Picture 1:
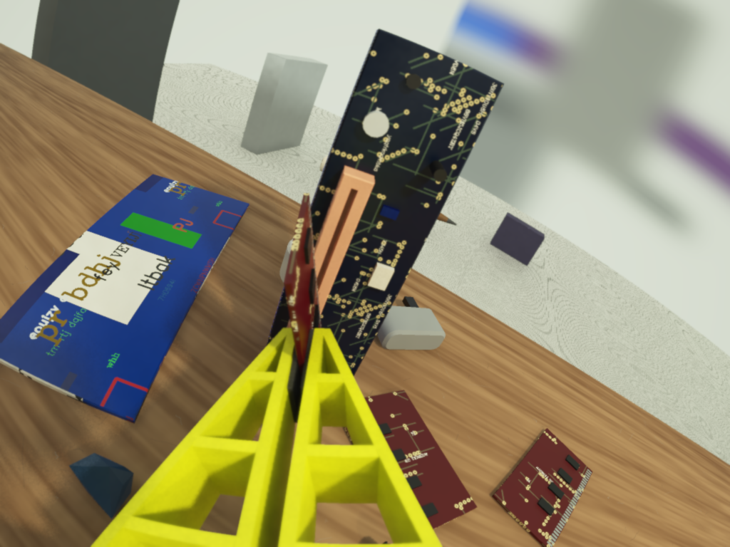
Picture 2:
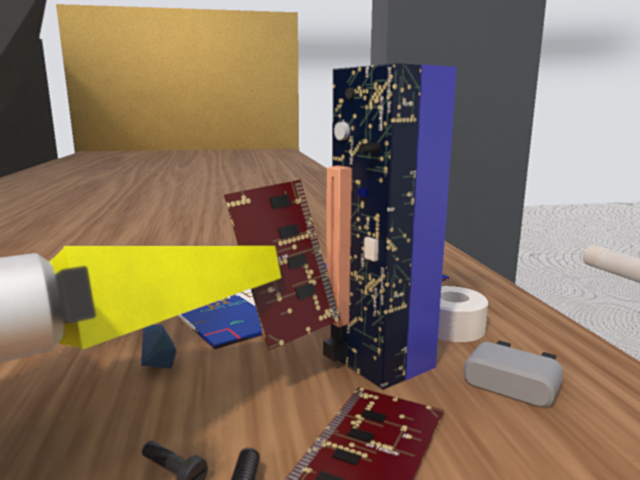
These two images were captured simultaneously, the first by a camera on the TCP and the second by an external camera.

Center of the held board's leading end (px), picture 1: (315, 285)
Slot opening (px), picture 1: (320, 277)
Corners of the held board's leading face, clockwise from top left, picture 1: (304, 196), (309, 196), (324, 351), (320, 351)
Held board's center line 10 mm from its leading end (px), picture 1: (312, 306)
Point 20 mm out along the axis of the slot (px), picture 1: (314, 314)
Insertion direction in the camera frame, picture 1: [0.01, -0.55, 0.83]
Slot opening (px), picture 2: (332, 249)
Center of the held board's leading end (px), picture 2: (320, 249)
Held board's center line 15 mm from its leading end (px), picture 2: (294, 257)
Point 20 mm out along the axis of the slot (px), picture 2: (296, 256)
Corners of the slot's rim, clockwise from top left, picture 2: (331, 177), (334, 178), (333, 315), (330, 314)
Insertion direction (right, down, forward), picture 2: [0.81, -0.15, 0.56]
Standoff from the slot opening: 0.0062 m
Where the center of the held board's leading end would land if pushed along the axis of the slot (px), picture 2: (330, 247)
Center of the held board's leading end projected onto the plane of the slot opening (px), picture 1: (317, 275)
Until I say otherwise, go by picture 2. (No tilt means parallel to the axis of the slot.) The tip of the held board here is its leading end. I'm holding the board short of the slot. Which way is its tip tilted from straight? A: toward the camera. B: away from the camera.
B
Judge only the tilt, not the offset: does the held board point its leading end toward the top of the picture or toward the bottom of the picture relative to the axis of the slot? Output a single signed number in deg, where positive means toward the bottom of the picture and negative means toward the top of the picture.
-5
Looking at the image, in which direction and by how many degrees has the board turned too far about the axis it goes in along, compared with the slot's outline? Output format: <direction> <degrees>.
counterclockwise 21
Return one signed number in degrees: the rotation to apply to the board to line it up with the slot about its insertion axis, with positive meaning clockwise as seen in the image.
21
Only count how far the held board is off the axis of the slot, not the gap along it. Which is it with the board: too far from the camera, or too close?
Too far from the camera, 1.1 mm.
